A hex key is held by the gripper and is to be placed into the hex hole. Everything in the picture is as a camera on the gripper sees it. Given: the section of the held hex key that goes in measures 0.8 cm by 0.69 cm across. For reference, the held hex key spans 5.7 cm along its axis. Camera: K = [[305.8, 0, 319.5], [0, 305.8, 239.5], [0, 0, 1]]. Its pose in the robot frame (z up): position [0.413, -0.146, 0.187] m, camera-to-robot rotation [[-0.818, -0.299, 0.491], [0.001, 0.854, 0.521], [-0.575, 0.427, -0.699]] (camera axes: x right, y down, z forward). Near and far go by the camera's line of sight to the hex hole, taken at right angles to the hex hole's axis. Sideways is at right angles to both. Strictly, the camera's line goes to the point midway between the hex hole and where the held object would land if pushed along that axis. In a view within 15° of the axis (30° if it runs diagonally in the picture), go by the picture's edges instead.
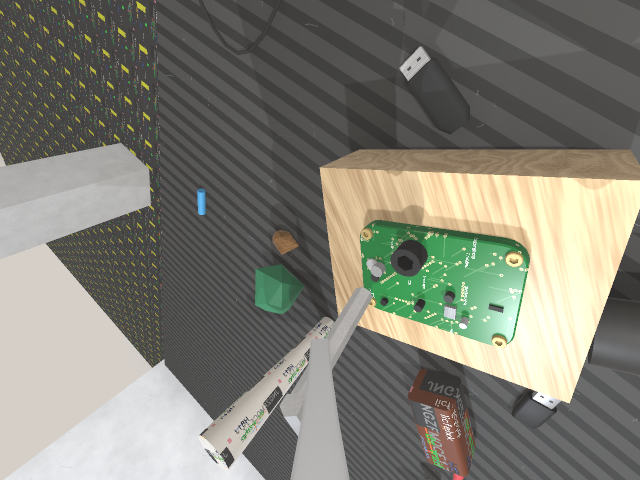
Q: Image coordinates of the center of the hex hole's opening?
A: [404, 263]

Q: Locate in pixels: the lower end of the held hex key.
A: [364, 292]

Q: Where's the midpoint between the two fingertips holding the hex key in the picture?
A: [319, 383]

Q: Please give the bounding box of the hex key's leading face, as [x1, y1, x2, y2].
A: [357, 287, 371, 297]

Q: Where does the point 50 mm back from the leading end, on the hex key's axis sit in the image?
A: [300, 401]

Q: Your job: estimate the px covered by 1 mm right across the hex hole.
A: 2.1

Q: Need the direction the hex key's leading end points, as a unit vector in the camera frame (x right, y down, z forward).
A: [0.51, -0.62, 0.60]

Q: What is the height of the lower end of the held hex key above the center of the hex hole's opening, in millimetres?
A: 29 mm

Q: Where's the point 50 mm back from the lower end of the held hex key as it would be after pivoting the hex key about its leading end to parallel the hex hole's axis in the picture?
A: [288, 379]

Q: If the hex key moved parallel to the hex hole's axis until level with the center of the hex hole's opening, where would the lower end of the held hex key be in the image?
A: [392, 260]

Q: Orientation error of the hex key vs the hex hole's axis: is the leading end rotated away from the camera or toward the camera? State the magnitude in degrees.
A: Toward, 9.9°

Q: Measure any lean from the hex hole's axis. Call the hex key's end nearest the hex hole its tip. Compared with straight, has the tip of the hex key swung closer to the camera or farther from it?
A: closer

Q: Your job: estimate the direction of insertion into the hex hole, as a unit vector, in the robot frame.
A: [0.00, 0.00, -1.00]

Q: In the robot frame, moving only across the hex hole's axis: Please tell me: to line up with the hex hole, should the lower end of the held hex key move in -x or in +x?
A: -x

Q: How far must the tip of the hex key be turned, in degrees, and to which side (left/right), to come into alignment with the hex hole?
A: 8.1 degrees, right

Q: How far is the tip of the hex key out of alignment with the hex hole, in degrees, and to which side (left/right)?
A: 8.1 degrees, left

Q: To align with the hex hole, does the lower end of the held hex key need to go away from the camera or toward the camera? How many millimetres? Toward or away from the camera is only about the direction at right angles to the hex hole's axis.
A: Toward, 3 mm

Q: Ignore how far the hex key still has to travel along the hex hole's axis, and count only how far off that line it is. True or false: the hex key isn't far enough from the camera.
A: False

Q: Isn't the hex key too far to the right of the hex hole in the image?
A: No

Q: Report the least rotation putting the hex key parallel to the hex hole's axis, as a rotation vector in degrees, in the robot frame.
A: [12, 3, 0]
